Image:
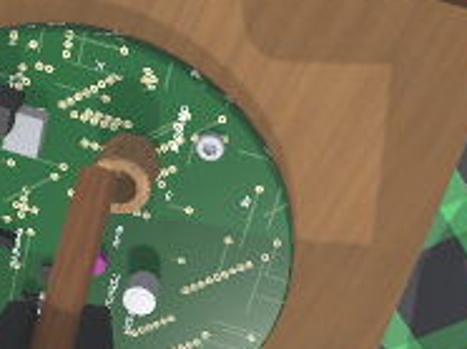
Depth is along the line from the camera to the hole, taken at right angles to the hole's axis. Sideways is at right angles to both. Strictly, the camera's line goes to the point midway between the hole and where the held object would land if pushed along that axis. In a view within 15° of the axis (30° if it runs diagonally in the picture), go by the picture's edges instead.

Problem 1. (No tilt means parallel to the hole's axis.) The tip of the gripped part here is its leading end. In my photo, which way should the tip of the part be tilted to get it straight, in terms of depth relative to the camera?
Away from the camera

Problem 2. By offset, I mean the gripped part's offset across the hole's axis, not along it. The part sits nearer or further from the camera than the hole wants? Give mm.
Nearer, 12 mm.

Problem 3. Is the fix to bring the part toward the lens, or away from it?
Away from the lens, 12 mm.
